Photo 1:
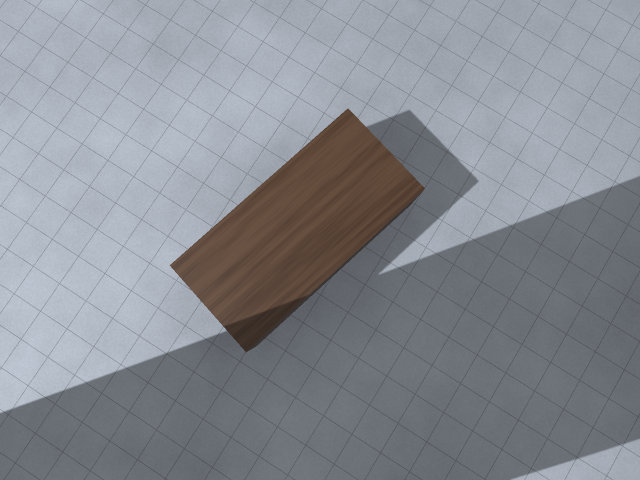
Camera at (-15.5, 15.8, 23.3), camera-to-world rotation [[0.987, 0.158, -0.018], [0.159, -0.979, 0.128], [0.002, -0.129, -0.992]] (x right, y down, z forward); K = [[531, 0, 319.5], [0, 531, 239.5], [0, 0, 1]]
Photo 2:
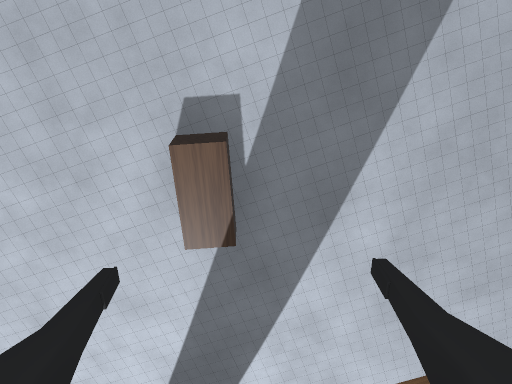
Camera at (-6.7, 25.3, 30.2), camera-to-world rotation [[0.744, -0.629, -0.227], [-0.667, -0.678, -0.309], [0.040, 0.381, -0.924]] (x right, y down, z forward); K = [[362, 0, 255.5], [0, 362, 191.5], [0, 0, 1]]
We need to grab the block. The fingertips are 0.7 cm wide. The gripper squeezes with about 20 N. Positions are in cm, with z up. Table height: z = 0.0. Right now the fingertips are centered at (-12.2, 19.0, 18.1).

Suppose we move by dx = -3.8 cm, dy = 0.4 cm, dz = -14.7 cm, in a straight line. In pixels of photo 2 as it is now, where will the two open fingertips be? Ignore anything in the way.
(140, 189) and (268, 186)

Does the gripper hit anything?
No.

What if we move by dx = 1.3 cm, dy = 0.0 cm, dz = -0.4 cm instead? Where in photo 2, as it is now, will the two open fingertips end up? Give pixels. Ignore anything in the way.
(142, 249) and (393, 241)

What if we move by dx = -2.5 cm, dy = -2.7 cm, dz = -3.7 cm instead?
(149, 289) and (338, 282)

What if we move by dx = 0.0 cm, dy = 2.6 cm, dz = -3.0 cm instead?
(94, 198) and (316, 192)

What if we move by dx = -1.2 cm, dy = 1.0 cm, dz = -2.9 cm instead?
(104, 240) and (318, 233)
